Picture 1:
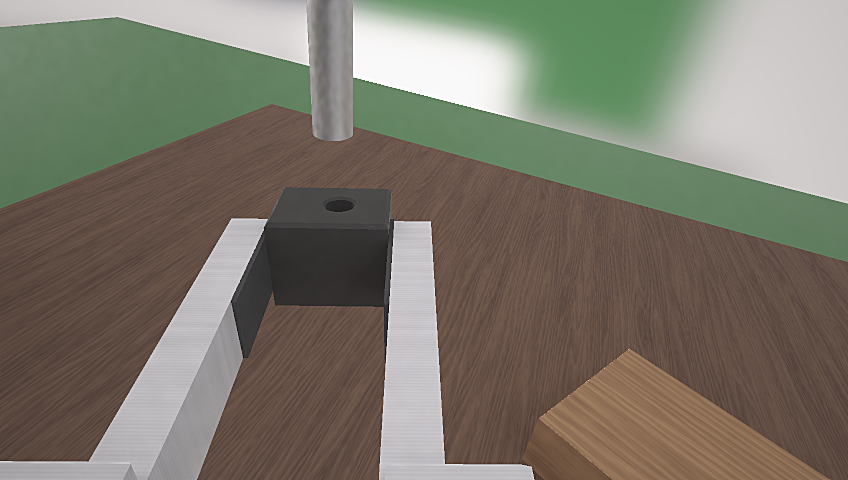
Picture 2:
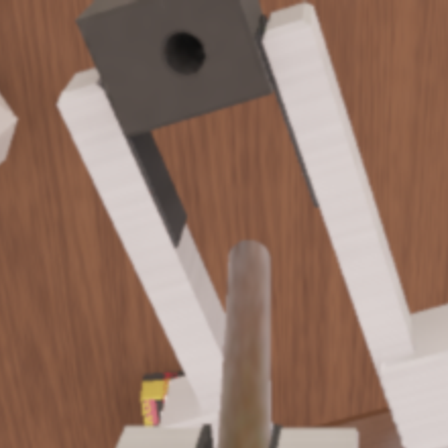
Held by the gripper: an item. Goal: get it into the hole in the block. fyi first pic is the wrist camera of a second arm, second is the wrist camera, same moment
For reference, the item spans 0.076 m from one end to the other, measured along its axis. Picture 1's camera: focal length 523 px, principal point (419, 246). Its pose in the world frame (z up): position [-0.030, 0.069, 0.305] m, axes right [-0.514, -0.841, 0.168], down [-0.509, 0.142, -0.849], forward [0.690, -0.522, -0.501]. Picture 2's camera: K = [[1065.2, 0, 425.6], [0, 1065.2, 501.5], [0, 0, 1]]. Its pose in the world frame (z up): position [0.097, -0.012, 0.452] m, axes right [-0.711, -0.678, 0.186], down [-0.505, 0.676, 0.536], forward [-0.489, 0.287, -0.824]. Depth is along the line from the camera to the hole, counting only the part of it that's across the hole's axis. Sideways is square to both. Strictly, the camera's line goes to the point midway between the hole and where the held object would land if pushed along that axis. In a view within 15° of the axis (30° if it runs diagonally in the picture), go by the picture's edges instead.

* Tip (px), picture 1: (333, 132)
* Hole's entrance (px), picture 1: (339, 204)
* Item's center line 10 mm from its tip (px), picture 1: (331, 74)
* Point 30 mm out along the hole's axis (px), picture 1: (332, 79)
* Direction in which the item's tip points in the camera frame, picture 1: [-0.07, 0.81, 0.58]
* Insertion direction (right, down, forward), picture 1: [-0.03, 0.86, 0.52]
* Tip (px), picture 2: (249, 258)
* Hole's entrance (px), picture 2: (184, 54)
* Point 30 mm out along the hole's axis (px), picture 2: (158, 101)
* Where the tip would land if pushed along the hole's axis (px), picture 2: (261, 201)
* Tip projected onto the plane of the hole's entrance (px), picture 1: (341, 268)
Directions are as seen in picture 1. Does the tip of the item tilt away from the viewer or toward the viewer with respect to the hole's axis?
Away
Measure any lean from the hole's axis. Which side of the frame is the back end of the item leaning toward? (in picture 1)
Right
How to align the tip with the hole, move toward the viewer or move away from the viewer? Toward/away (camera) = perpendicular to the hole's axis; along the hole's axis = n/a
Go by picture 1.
Away
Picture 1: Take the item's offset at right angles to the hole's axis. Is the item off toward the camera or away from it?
toward
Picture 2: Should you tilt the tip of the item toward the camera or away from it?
away
